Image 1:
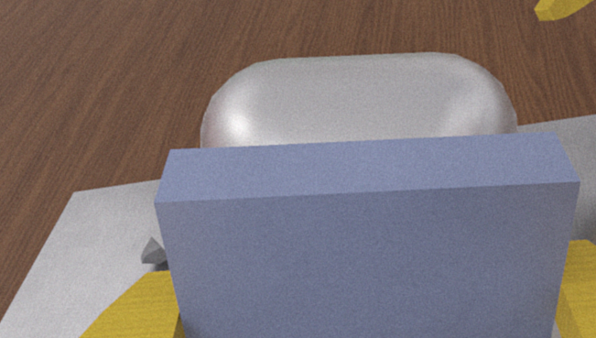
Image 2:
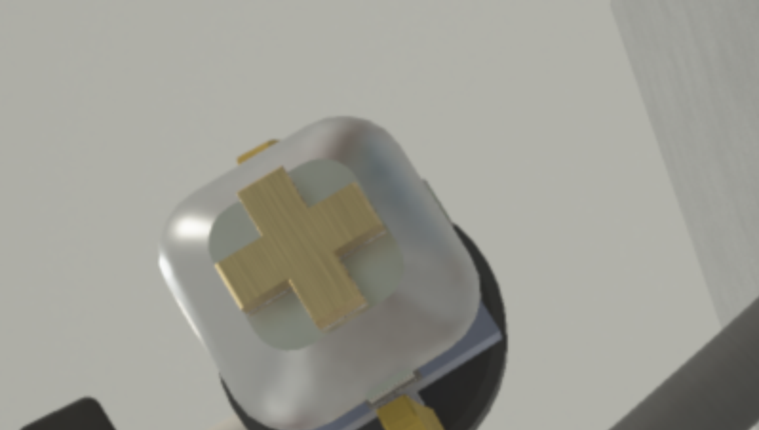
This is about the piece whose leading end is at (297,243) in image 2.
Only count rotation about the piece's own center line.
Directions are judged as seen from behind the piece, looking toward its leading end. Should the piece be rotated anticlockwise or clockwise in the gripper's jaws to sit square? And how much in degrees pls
anticlockwise, 2°
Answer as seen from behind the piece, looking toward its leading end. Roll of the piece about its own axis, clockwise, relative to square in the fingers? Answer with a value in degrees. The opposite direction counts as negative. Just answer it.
2
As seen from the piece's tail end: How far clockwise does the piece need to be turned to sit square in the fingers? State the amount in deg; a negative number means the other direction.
-2
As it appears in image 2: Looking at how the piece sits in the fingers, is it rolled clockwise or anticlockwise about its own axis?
anticlockwise
